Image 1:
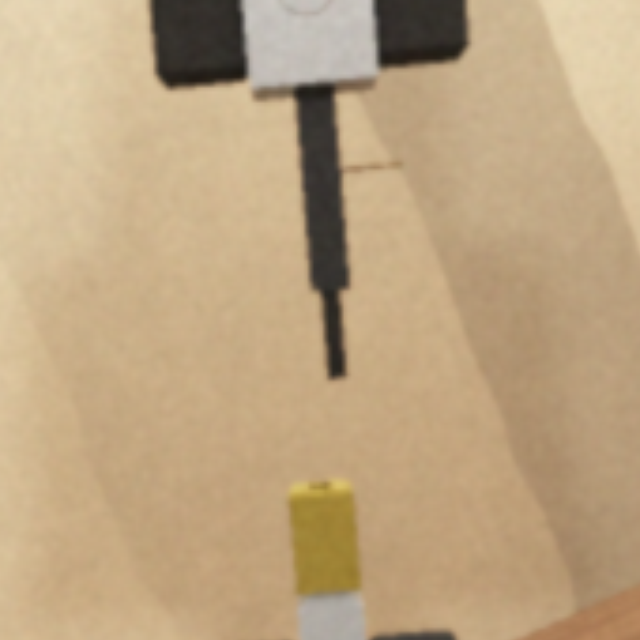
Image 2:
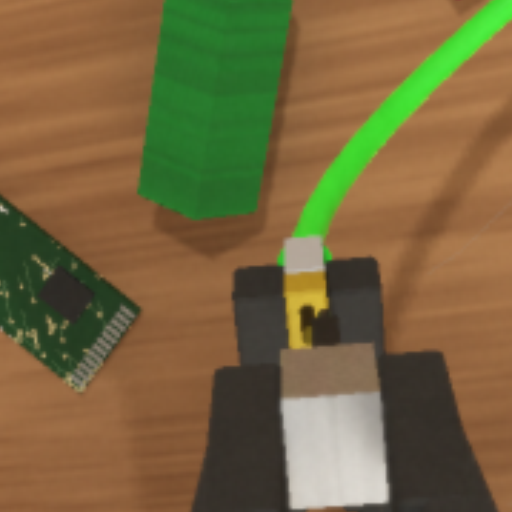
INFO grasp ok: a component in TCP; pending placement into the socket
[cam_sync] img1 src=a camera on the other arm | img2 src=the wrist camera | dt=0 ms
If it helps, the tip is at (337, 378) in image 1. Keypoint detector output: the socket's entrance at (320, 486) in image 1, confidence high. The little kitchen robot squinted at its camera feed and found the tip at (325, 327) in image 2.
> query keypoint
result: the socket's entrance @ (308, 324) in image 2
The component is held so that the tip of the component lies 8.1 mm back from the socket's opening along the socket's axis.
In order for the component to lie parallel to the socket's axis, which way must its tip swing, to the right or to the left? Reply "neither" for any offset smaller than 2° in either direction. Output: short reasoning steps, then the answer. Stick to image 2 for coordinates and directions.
Tip at (325, 327)
30 mm back along its center line: (333, 427)
If it were straight, that would be at (333, 429)
The difference has a component of 0.1 px to the left
At about 9.99 px/mm, that's 0.1 / 9.99 = 0.0 mm
Its rear end leans asin(0.0 / 30) = 0° that way
=> neither
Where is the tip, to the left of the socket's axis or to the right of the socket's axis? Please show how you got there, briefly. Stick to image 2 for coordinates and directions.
Tip at (325, 327), socket at (308, 324)
Gap along the axis ≈ 8.1 mm
Pushed straight in, it lands at (323, 305)
Its miss has a component of 16.4 px to the right
Scale that way ≈ 8.26 px/mm
Offset = 16.4 / 8.26 = 2.0 mm
=> Right
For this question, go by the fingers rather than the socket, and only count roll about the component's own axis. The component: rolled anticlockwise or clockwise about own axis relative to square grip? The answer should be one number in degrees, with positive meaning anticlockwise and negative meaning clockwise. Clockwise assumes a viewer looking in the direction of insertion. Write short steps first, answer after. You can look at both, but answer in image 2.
Across its tip, its midline runs from (318, 328) to (331, 327)
Square in the fingers, that would run from (318, 328) to (331, 327)
So it's rolled about 0°
=> 0
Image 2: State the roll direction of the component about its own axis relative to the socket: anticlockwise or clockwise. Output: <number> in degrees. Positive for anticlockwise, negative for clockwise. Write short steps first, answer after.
Across its tip, its midline runs from (318, 328) to (331, 327)
Matched to the socket, that would run from (318, 328) to (331, 327)
So it's rolled about 0°
=> 0
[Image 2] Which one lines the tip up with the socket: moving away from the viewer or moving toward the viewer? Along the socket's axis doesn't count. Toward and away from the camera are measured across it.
Away
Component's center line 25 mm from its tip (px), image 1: (310, 51)
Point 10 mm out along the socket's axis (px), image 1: (309, 356)
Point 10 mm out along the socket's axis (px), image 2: (309, 353)
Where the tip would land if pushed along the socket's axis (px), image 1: (345, 481)
